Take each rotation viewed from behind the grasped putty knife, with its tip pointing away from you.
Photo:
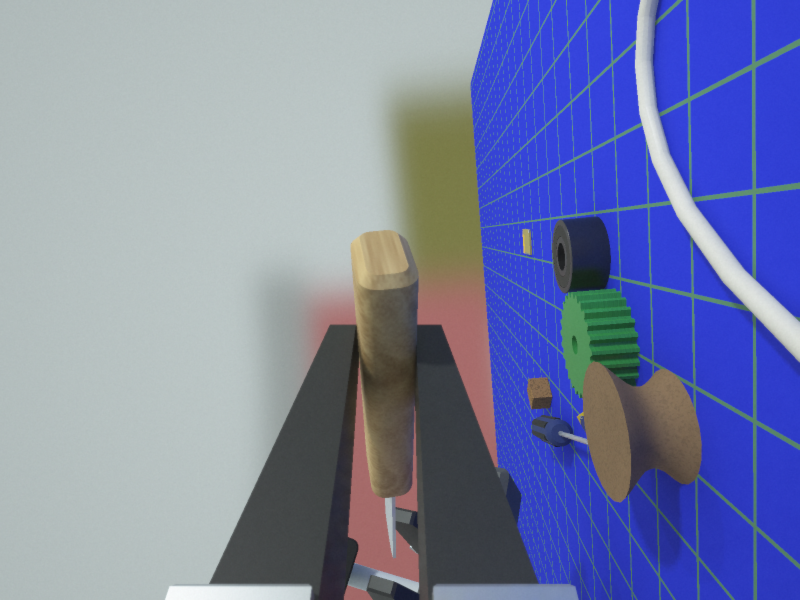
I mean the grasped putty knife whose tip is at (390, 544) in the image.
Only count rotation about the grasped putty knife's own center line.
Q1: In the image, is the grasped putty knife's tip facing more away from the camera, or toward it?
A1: Away
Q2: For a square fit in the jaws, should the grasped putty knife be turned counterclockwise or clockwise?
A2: Clockwise
